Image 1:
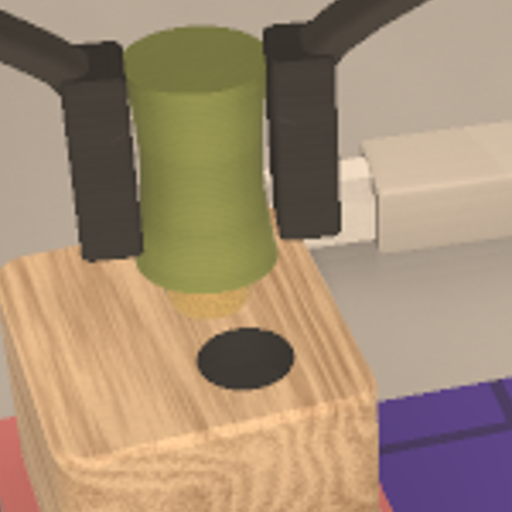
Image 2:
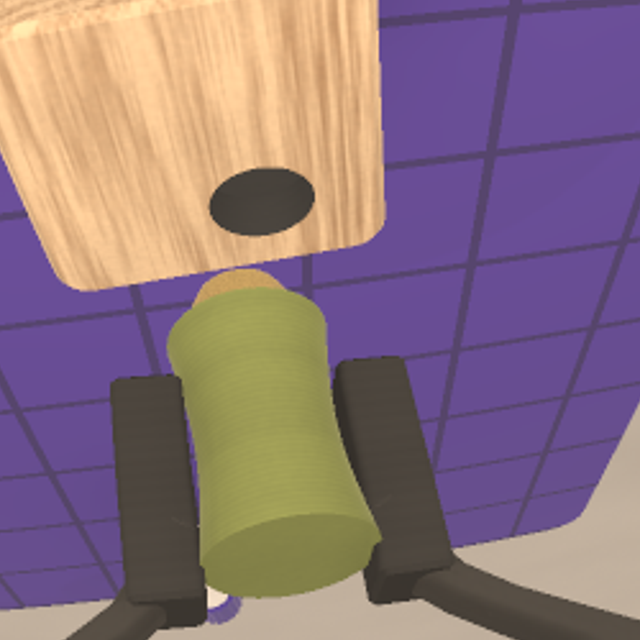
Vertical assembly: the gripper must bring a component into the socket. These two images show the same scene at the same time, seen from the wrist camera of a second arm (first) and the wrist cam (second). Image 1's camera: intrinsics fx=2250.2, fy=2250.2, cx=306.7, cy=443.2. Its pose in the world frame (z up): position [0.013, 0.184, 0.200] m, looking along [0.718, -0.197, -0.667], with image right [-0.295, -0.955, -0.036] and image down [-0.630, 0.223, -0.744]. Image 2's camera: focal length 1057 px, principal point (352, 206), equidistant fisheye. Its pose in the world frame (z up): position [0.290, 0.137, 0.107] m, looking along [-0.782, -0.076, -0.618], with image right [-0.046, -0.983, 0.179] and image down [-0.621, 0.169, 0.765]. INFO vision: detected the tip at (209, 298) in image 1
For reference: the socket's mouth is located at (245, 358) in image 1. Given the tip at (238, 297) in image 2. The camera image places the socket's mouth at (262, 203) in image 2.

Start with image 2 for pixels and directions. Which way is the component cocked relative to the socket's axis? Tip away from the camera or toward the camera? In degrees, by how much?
away, 5 degrees
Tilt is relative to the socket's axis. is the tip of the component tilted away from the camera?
yes
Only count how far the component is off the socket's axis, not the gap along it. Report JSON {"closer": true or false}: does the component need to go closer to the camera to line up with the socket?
{"closer": true}
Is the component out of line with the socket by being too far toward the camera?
No
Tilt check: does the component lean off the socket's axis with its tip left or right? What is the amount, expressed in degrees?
left, 2 degrees
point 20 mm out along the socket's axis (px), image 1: (235, 215)
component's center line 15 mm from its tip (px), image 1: (202, 178)
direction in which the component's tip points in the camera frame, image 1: [0.02, 0.81, 0.59]
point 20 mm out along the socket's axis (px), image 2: (290, 367)
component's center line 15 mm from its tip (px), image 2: (263, 422)
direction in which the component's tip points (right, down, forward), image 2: [-0.21, -0.70, 0.68]
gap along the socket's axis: 1.05 cm
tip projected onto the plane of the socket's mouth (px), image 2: (227, 215)
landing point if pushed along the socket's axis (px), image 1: (215, 371)
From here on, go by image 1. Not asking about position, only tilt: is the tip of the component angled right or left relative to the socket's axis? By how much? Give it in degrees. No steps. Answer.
left, 1 degree
